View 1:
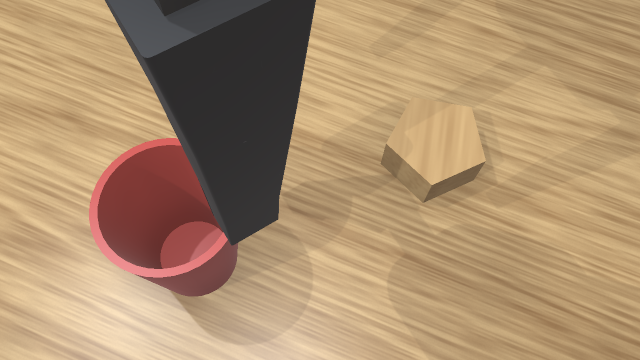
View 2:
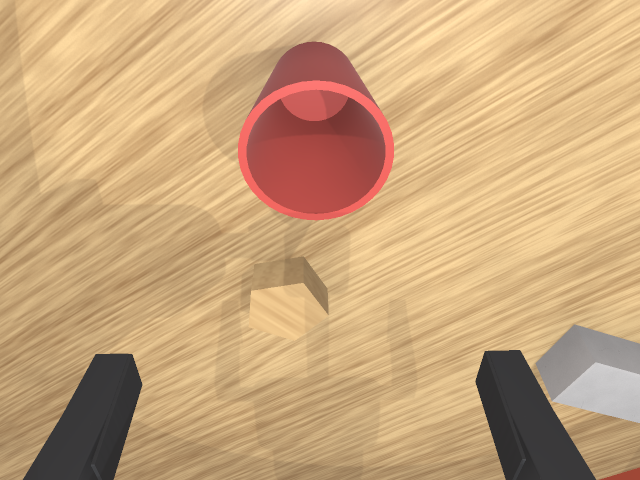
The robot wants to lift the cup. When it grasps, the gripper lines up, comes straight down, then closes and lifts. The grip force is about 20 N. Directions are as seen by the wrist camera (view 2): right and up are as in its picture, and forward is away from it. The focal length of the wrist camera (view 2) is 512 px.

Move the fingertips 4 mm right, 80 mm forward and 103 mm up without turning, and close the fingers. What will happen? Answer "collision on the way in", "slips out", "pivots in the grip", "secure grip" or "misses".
secure grip

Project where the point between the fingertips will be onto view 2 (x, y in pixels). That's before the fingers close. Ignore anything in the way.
(322, 88)

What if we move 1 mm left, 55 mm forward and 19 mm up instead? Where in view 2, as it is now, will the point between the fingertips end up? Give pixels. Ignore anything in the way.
(311, 284)

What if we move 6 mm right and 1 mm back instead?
(330, 368)
